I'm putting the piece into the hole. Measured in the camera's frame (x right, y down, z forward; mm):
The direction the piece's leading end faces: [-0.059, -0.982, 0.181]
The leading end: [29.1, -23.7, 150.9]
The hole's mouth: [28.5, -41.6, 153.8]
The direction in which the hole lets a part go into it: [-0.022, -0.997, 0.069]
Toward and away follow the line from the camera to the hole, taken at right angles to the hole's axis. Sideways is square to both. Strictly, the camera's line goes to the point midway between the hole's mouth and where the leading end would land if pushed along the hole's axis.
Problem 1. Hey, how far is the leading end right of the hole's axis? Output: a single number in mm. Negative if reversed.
+1

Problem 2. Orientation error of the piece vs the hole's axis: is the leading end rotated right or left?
Left

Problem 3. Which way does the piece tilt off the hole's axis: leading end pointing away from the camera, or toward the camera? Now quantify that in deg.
Away, 6°

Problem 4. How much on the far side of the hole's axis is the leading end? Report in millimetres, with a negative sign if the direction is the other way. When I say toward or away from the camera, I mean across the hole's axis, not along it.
-2
